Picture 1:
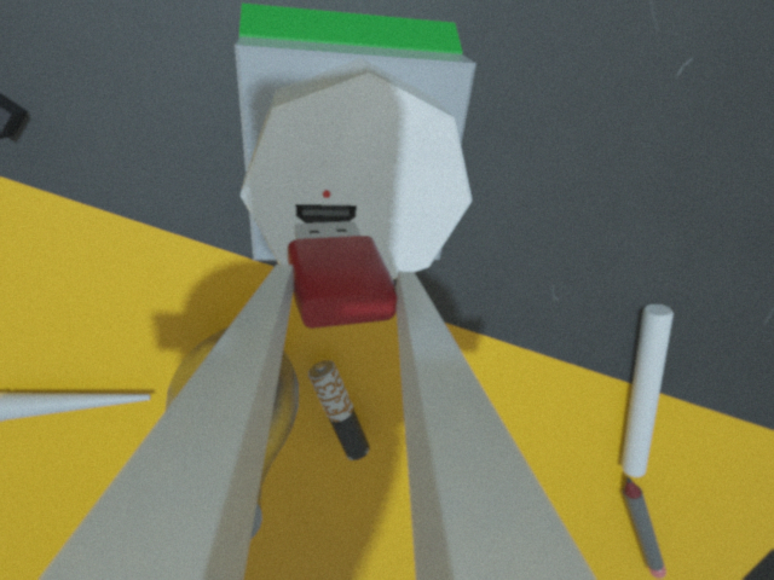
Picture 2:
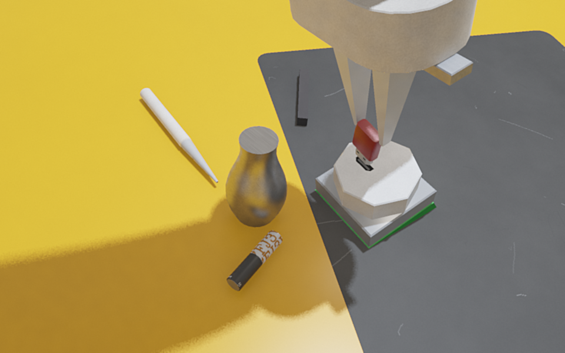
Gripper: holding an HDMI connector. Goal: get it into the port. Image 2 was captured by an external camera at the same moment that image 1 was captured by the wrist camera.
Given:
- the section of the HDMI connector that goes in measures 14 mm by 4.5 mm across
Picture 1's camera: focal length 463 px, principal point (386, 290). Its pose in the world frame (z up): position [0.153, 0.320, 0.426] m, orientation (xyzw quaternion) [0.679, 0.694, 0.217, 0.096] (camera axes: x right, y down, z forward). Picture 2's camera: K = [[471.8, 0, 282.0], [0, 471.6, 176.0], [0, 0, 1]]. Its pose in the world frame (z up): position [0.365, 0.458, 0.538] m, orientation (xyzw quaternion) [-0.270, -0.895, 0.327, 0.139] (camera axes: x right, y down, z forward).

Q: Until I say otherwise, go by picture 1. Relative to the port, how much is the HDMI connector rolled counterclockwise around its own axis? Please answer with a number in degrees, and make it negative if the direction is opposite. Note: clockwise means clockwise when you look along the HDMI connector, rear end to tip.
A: 0

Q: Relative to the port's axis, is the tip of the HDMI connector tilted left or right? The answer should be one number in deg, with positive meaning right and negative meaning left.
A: -7

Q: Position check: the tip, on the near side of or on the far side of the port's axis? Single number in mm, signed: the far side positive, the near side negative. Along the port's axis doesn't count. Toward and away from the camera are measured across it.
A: 0.8

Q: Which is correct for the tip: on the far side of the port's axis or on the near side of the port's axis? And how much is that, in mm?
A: 0.8 mm to the far side

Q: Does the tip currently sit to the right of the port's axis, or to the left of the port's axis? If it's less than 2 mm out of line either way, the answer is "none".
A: none

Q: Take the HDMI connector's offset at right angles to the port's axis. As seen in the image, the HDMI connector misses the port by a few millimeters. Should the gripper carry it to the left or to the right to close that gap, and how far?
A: To the right, 0.7 mm

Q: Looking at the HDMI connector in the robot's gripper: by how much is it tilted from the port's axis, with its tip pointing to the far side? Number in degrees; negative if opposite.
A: -1
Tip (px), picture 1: (324, 230)
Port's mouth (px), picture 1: (326, 214)
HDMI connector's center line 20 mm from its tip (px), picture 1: (340, 279)
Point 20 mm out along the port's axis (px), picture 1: (330, 257)
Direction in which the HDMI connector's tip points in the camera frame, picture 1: [-0.26, -0.58, 0.77]
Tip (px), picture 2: (362, 157)
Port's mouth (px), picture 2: (363, 163)
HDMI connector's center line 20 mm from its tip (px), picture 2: (367, 139)
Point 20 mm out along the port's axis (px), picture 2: (365, 144)
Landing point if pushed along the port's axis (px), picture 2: (362, 163)
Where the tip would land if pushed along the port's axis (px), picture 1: (323, 217)

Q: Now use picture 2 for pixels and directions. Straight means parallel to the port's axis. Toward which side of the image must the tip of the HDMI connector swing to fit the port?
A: Right
